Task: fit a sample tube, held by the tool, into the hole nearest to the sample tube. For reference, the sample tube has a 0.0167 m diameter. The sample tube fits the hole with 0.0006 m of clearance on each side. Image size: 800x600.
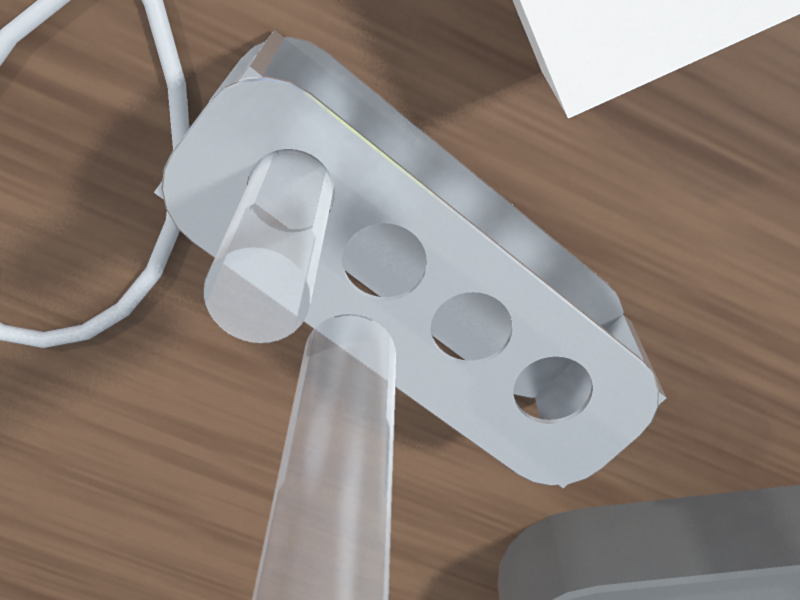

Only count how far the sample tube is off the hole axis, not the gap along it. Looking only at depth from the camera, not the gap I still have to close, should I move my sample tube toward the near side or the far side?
Toward the near side.

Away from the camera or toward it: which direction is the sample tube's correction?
Toward the camera.

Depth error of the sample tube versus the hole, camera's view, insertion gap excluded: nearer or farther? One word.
farther

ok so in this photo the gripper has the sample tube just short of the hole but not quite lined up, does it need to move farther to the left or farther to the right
farther to the right

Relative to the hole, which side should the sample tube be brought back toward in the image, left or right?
Right
